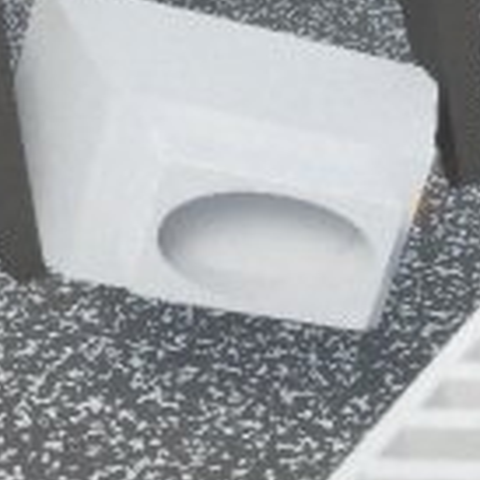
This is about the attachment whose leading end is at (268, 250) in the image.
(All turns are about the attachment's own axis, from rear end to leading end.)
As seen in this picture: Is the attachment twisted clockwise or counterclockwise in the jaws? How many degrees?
19° clockwise
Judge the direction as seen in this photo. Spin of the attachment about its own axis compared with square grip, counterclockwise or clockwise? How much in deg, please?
19° clockwise
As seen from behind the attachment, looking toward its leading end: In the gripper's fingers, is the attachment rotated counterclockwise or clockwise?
Counterclockwise
